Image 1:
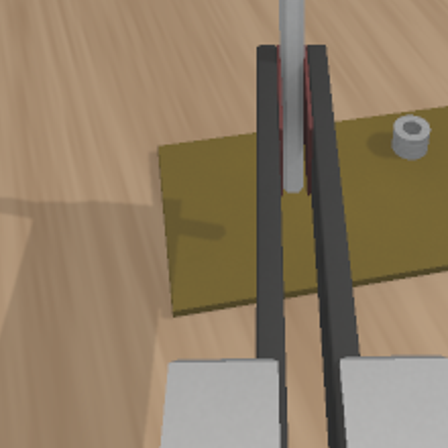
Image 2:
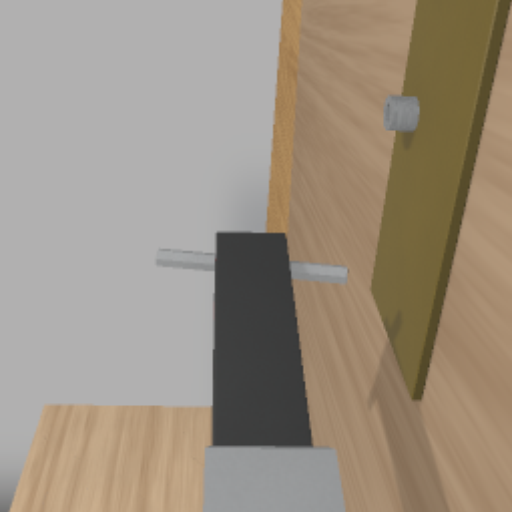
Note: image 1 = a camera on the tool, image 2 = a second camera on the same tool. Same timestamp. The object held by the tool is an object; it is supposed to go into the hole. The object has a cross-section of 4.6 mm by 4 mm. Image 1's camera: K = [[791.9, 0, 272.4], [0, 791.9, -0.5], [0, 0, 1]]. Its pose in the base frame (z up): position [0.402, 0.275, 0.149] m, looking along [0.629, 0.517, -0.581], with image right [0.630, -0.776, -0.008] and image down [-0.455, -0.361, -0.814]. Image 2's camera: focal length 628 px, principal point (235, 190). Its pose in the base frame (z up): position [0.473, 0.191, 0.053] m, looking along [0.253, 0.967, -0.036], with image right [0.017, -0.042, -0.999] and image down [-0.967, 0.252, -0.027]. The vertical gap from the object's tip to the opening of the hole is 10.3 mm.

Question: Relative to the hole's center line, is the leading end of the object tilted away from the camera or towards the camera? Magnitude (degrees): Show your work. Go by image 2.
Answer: If it were straight, the object would be seen about 78° from end-on
It's seen about 83° from end-on
Its back end leans 83 - 78 = 5° away from the camera, so its leading end points towards the camera
=> Towards, 5 degrees
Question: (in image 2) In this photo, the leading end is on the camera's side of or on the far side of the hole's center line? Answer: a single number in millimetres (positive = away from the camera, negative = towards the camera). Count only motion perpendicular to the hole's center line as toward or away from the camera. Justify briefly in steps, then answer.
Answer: Image 2: leading end at (346, 275), hole at (387, 113)
Image 1: leading end at (292, 187), hole at (412, 127)
Let g be the gap along the axis, d the offset away from image 2's camera, and s the offset downward in image 2
s ≈ 40.6 mm
In image 2 it looks 7.3 mm out along the axis: 0.96 g + 0.26 d - 0.03 s = 7.3
In image 1 it looks -22.9 mm across the axis (right is positive): -0.76 d - 0.65 s = -22.9
Solving: g = 10.1 mm, d = -4.6 mm
=> -4.6
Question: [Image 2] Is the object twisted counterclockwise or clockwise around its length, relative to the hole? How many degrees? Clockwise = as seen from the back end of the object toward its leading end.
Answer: Unclear from this view: probably between 23 degrees clockwise and 6 degrees counterclockwise. I'd look again from closer, or from another side.
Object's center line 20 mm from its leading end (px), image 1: (292, 110)
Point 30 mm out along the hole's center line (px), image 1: (424, 31)
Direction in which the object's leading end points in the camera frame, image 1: [0.02, 0.87, 0.48]
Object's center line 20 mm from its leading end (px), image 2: (265, 267)
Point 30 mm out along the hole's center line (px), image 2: (269, 109)
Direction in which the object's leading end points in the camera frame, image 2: [0.99, 0.09, -0.06]
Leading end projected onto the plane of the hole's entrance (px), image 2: (388, 276)
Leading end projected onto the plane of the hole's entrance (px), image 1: (292, 219)
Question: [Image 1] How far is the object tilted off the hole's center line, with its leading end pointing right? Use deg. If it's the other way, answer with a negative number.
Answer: 1
